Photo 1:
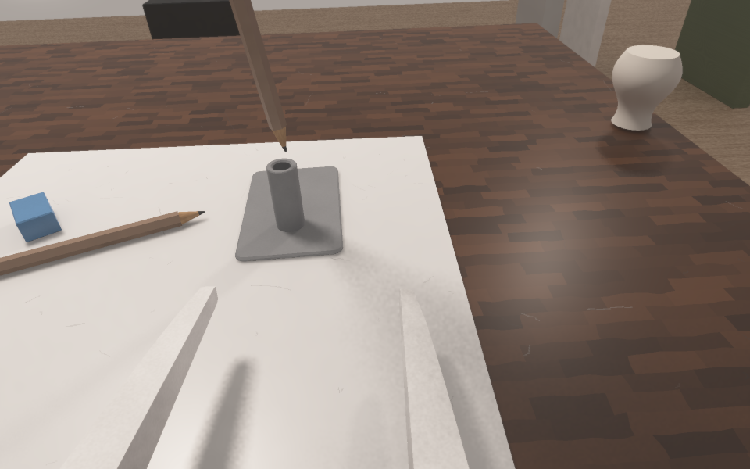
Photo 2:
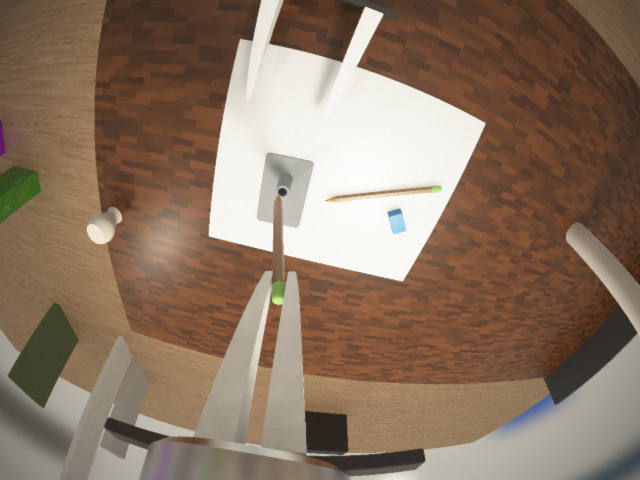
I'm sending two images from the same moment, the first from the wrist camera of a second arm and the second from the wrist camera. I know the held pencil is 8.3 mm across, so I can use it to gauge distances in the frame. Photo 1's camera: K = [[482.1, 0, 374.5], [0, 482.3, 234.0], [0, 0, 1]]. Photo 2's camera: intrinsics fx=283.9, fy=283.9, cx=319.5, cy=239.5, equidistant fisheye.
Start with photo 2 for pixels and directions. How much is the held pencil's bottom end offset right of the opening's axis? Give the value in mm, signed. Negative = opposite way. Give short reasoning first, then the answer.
Leading end at (278, 195), opening at (282, 192)
Gap along the axis ≈ 6.7 mm
Pushed straight in, it lands at (279, 192)
Its miss has a component of 2.9 px left
Scale that way ≈ 1.0 px/mm
Offset = 2.9 / 1.0 = 2.9 mm
Answer: -2.9
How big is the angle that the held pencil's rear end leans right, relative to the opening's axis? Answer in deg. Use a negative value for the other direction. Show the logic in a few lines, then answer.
Leading end at (278, 195)
50 mm back along its center line: (278, 221)
If it were straight, that would be at (270, 221)
The difference has a component of 7.5 px right
At about 1.2 px/mm, that's 7.5 / 1.2 = 6.2 mm
Its rear end leans asin(6.2 / 50) = 7° that way, so its leading end points left
Answer: 7
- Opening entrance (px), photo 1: (281, 165)
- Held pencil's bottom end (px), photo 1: (285, 151)
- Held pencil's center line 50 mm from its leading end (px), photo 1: (253, 46)
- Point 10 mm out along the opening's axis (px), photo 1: (278, 146)
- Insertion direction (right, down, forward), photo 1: [0.03, 0.80, 0.60]
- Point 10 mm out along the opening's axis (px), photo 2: (281, 196)
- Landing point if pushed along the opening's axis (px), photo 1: (287, 164)
